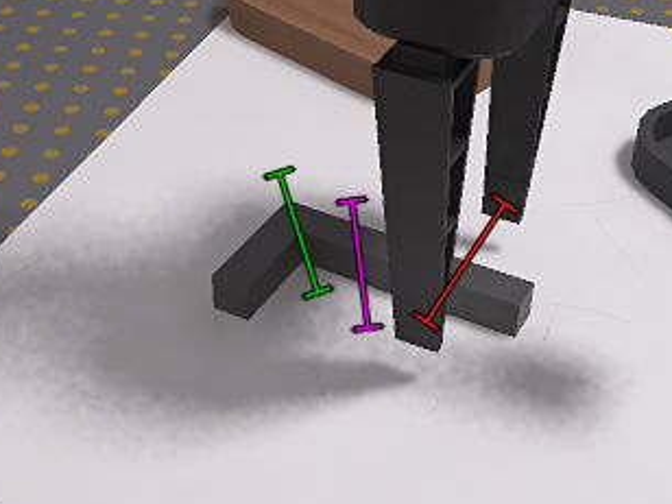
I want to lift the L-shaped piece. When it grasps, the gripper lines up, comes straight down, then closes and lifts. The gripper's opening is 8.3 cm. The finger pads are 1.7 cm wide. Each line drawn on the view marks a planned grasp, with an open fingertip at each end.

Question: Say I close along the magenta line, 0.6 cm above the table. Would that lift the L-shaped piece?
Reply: Yes
